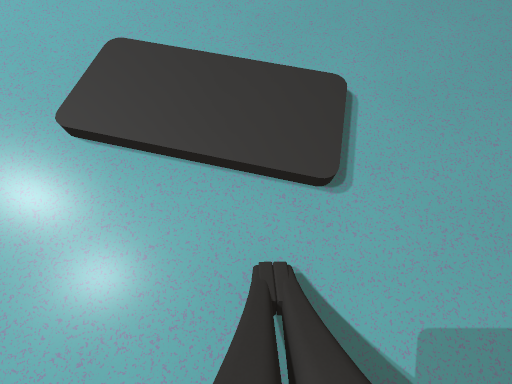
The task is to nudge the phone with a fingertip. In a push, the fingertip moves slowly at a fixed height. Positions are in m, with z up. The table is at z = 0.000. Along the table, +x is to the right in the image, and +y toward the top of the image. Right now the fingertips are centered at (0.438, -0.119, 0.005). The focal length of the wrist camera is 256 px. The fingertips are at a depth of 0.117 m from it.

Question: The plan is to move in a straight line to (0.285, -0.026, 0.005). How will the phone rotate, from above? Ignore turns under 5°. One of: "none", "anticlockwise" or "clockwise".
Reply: none

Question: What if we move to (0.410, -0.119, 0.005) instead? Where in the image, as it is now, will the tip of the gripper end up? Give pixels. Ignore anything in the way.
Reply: (211, 268)

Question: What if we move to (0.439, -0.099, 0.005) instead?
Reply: (274, 227)

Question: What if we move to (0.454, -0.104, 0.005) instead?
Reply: (305, 237)
